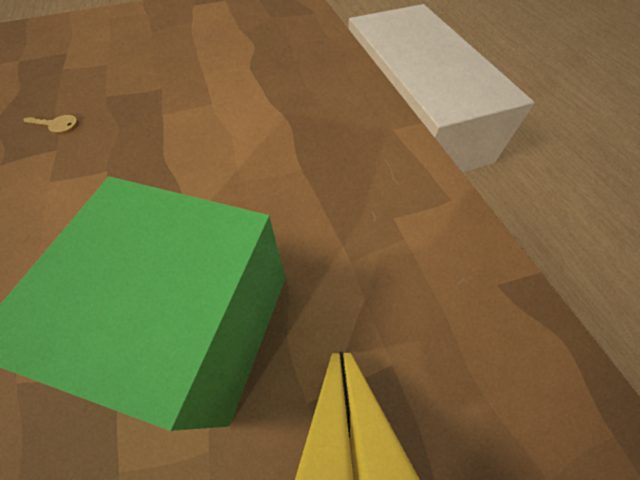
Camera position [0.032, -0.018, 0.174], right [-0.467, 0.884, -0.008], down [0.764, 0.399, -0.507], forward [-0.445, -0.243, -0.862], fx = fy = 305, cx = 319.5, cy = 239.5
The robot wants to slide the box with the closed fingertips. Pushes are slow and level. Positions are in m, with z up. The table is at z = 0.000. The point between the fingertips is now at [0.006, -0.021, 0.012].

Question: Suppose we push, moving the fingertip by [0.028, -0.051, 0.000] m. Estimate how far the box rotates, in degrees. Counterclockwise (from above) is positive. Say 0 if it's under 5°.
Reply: -11

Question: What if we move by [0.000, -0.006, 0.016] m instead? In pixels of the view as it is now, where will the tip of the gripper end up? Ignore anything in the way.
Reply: [331, 350]

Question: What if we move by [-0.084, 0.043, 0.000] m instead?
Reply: [469, 264]

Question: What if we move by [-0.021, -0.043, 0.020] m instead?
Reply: [284, 275]

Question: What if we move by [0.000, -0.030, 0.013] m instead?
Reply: [287, 327]

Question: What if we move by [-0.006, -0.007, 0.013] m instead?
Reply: [334, 337]
